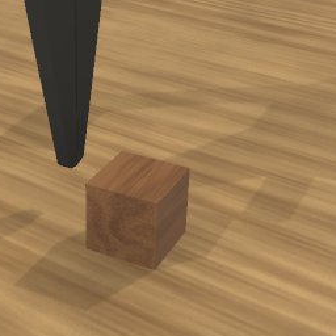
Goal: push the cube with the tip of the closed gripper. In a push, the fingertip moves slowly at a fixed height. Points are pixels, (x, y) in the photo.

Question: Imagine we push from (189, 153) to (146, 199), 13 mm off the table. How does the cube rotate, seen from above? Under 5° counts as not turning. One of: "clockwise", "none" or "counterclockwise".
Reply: none
